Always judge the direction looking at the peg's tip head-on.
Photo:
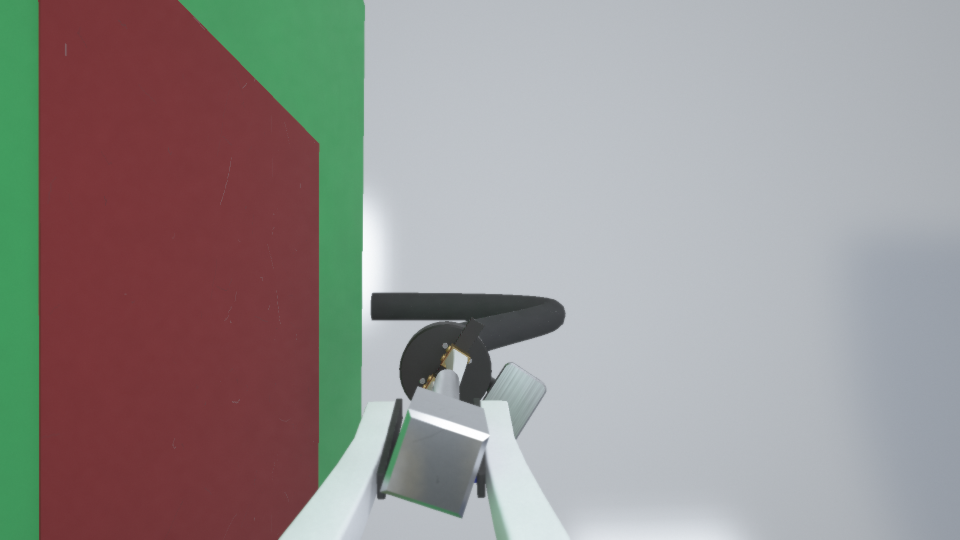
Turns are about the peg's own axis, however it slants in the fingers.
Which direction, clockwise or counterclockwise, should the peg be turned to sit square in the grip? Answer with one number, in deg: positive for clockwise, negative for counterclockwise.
19
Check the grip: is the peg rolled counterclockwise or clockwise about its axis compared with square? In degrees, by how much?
counterclockwise, 19 deg
